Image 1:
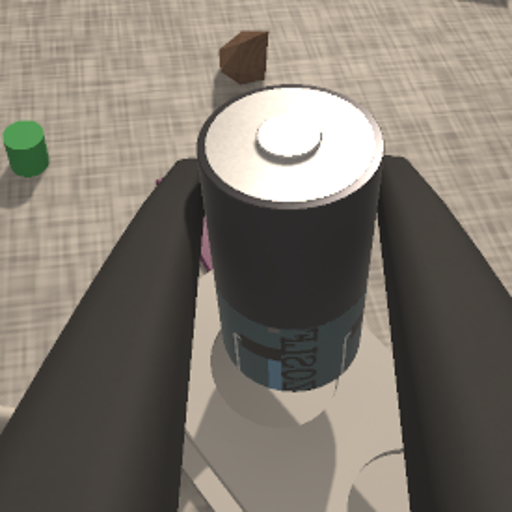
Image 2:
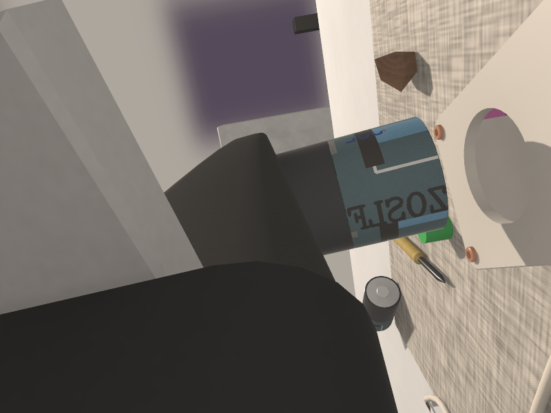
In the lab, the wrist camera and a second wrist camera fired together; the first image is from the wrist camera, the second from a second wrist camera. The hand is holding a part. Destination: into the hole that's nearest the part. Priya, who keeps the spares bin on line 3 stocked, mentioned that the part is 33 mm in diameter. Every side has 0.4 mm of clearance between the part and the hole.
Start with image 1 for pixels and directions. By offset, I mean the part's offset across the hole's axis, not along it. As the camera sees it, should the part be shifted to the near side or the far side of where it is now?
the near side
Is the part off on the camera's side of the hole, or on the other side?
the other side
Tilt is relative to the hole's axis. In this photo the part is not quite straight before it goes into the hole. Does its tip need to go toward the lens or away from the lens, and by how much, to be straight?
Away from the lens, 3.0°
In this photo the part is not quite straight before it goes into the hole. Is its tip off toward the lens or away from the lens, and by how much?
Toward the lens, 3.0°
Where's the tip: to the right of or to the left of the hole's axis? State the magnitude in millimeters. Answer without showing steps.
Right, 1.4 mm
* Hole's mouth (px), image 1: (274, 362)
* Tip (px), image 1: (290, 328)
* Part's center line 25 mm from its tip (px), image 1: (289, 264)
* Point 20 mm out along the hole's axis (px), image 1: (284, 327)
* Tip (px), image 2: (428, 172)
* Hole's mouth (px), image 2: (492, 166)
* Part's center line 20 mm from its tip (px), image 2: (359, 189)
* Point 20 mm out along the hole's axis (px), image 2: (424, 178)
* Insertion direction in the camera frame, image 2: [0.98, -0.17, -0.01]
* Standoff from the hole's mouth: 18.8 mm
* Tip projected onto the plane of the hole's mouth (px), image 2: (492, 161)
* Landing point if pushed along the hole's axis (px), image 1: (280, 361)
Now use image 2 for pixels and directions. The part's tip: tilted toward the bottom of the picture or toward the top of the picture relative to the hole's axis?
Up
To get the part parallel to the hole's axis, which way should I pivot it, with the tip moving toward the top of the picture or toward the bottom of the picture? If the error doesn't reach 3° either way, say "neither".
Down
